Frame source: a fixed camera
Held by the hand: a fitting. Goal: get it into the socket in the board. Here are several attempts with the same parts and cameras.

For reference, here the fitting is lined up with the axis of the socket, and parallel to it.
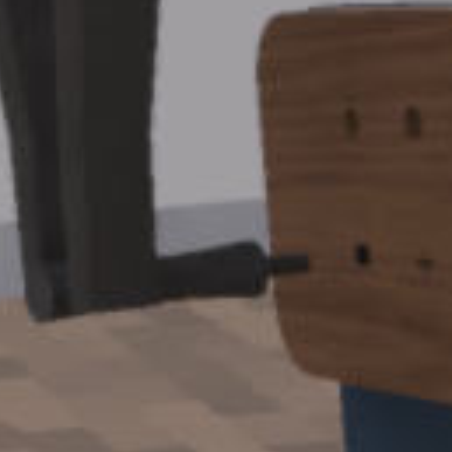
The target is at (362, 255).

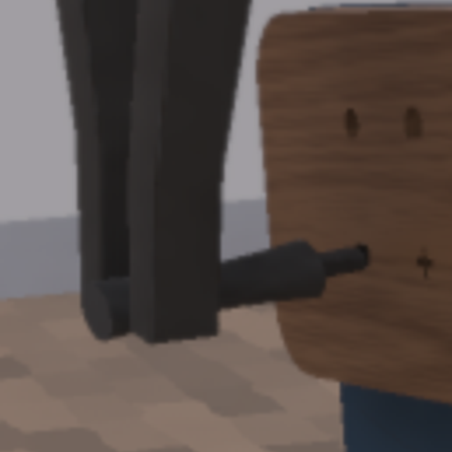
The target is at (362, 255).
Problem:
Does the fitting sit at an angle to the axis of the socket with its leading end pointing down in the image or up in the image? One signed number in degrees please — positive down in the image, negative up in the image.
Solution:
-4
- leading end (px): (358, 258)

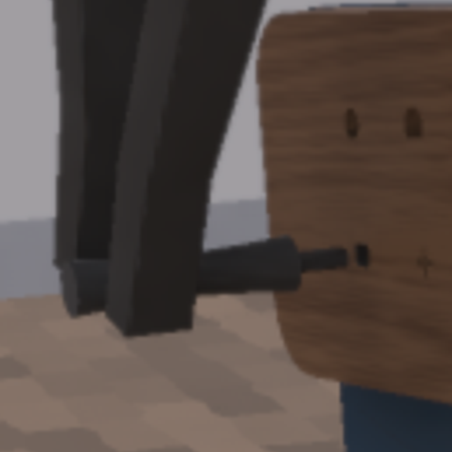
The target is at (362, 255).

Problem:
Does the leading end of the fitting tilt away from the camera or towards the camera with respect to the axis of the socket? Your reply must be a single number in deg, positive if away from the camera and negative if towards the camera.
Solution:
-9
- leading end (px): (344, 257)

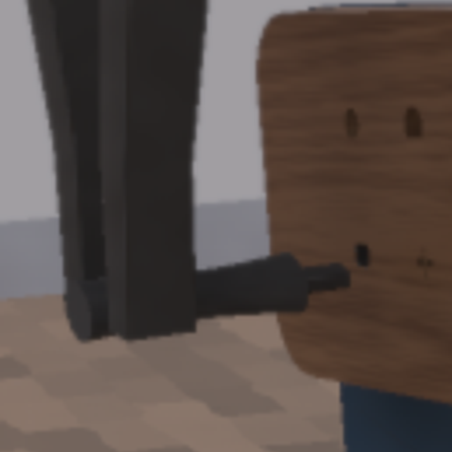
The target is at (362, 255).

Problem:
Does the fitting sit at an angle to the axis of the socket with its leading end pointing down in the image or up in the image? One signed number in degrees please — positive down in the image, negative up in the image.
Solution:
-1

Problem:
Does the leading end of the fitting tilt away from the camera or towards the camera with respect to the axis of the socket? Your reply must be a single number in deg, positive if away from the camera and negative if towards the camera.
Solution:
-2
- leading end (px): (344, 275)

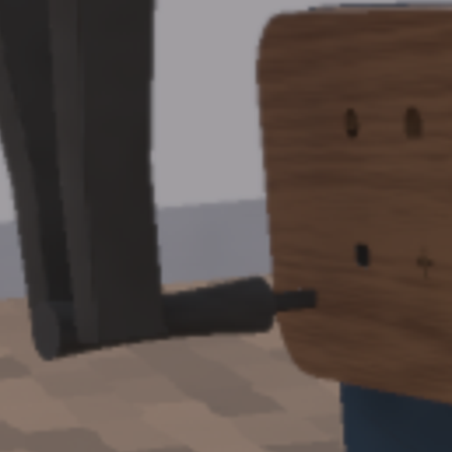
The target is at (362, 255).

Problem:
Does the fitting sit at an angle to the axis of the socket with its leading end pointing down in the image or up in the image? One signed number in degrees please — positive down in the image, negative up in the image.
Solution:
0

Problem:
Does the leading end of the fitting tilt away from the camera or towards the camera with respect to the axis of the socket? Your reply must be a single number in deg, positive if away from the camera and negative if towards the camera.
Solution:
0
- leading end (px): (311, 298)

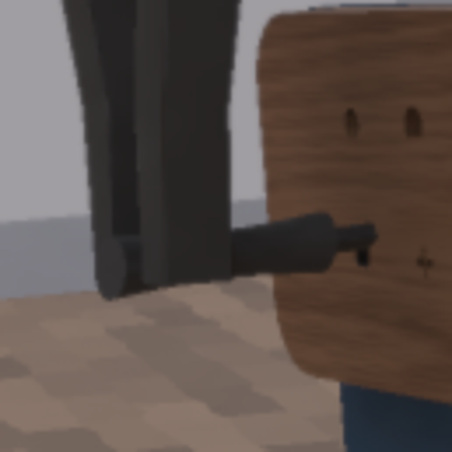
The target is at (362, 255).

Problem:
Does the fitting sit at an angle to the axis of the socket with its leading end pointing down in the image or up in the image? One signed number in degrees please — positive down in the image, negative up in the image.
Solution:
0

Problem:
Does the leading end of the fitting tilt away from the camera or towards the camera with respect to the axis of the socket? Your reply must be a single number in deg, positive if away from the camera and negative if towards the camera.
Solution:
3
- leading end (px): (370, 235)

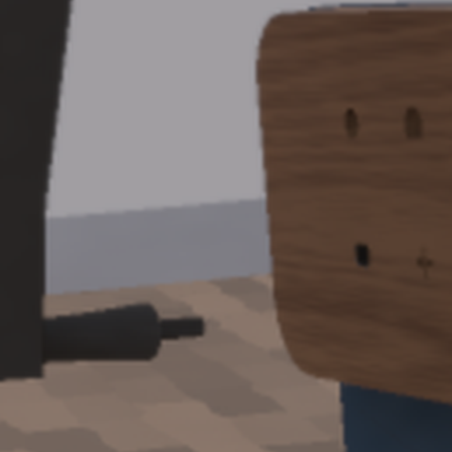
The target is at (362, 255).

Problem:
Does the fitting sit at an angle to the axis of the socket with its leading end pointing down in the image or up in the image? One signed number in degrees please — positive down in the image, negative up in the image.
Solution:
2

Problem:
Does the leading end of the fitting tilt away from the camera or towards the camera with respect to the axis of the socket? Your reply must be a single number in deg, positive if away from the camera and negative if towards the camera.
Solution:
1
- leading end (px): (198, 326)

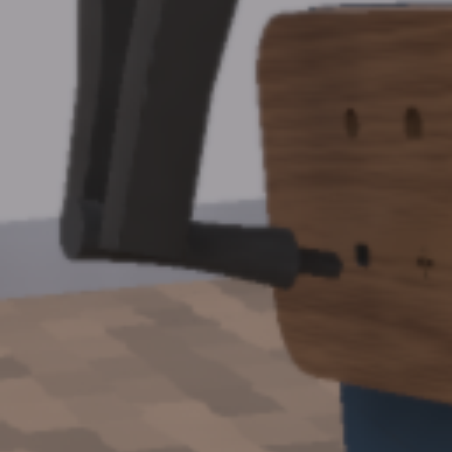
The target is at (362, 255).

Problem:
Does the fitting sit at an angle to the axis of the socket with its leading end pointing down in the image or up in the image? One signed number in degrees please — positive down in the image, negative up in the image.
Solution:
14

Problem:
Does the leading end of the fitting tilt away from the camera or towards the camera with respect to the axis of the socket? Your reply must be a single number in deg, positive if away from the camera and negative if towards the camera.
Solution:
-1
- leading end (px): (336, 265)
